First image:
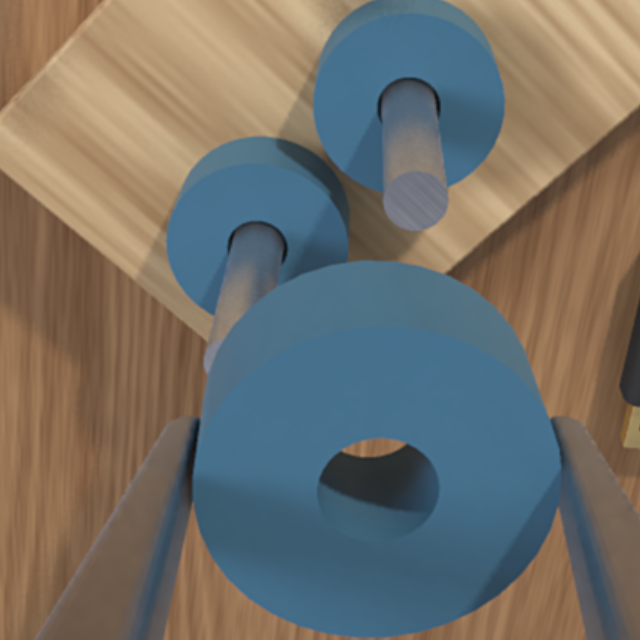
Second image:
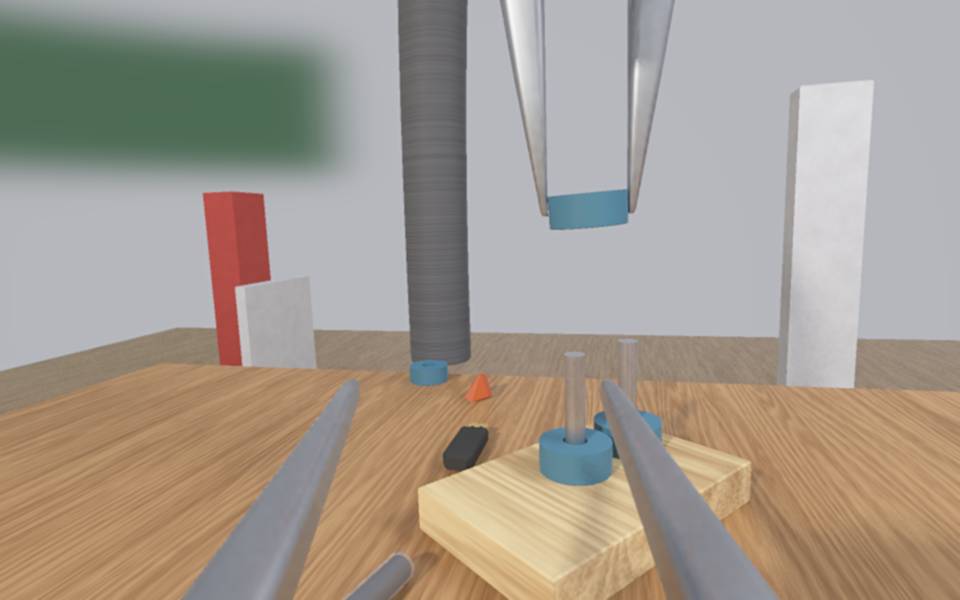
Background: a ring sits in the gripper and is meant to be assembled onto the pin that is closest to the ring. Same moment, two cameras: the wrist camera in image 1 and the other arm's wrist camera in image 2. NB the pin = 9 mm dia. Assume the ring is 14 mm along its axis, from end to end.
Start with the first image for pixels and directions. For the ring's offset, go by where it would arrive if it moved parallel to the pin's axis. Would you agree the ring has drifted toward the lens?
Yes
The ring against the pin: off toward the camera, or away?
toward the camera
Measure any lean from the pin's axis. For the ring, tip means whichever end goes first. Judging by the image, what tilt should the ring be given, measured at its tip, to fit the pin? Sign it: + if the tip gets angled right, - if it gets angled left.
3.4°
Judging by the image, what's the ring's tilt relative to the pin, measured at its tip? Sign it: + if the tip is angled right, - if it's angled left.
-3.4°
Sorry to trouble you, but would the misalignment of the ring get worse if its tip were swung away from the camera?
Yes
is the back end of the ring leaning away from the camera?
no
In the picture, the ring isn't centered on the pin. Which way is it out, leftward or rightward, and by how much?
Leftward, 6.1 mm
